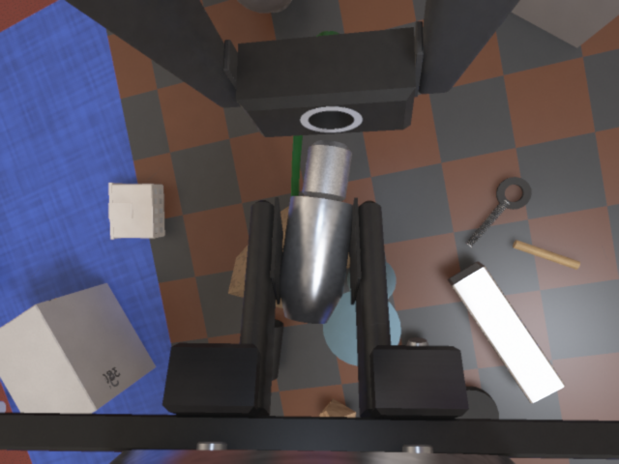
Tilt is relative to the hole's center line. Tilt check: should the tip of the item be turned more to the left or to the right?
left
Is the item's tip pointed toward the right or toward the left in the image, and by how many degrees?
Toward the right, 8.0°
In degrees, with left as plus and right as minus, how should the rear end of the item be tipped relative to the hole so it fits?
-8.0°
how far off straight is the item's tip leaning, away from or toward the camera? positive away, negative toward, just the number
-7.7°
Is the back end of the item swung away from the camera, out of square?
Yes
